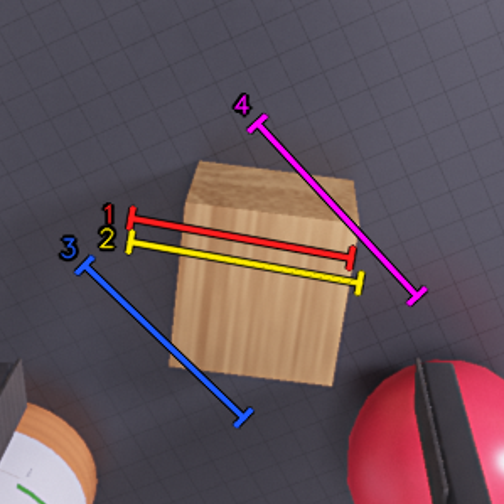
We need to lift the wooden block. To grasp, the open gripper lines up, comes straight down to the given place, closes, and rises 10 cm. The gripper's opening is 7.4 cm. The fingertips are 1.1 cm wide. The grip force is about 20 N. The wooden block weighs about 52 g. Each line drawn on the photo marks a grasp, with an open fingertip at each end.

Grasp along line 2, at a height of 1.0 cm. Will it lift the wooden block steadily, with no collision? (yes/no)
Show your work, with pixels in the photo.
Open fingertips: (130, 242) and (359, 283)
Way in: clear.
The fingers overlap it by 2.2 cm from their tips.
Width at the pads: 4.9 cm
Once gripped, the pads press on it head-on.
Weight: about 52 g
Center of mass: (263, 270), 0.2 cm horizontally from the middle of where it's gripped
The pads can hold that.
Answer: yes
